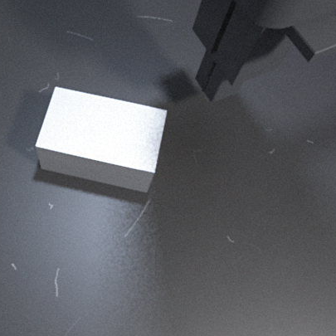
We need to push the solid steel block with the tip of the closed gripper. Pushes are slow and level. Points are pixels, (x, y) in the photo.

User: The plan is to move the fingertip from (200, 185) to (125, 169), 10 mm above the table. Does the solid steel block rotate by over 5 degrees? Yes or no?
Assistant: Yes
